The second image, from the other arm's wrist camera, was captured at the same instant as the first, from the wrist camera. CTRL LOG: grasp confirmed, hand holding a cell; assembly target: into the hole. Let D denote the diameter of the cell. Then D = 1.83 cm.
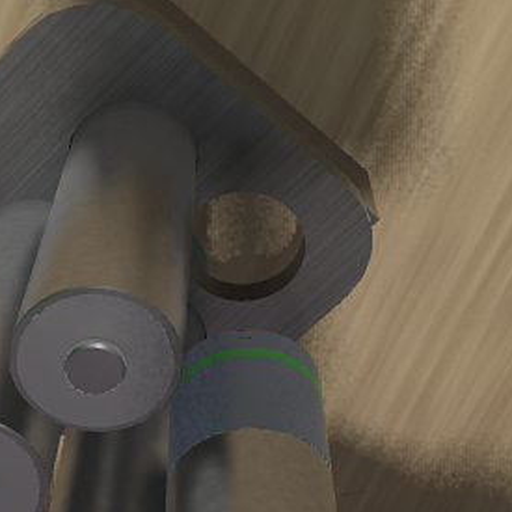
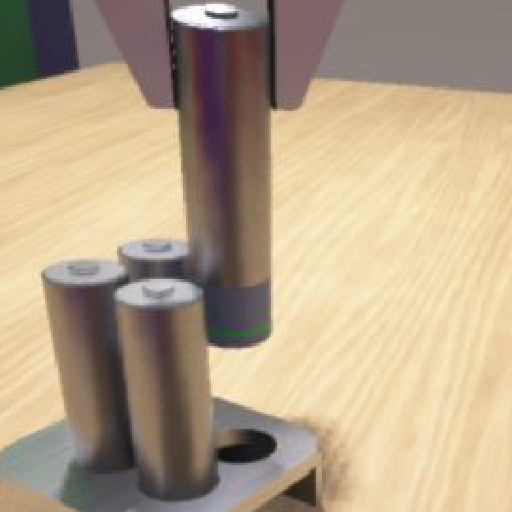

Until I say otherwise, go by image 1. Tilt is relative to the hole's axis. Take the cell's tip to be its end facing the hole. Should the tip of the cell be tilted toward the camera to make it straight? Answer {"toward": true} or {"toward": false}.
{"toward": false}

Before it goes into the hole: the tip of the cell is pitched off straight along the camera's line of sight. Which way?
Toward the lens
